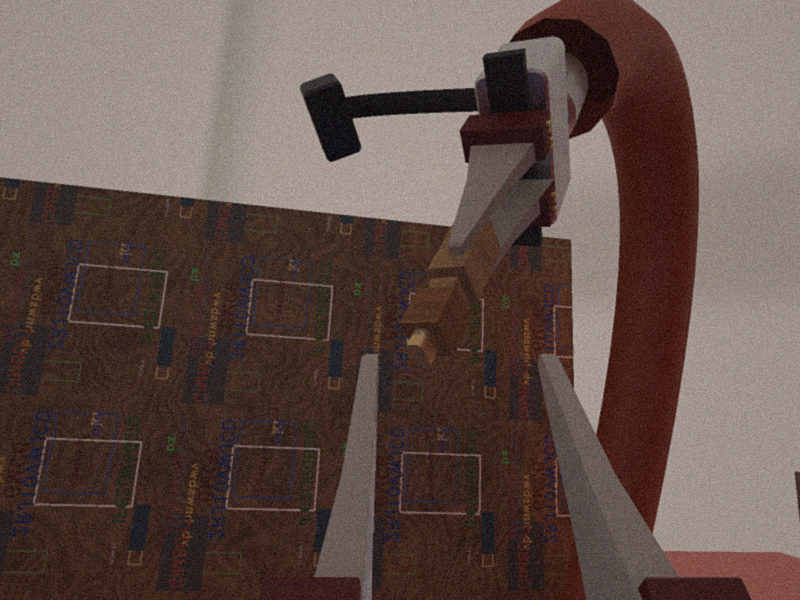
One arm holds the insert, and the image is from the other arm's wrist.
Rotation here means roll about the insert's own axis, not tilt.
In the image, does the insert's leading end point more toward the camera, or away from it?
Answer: toward
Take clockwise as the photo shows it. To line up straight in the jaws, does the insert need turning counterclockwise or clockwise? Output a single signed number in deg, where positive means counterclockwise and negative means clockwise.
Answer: -10
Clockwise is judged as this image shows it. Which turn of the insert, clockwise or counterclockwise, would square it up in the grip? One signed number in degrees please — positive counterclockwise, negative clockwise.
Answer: -10
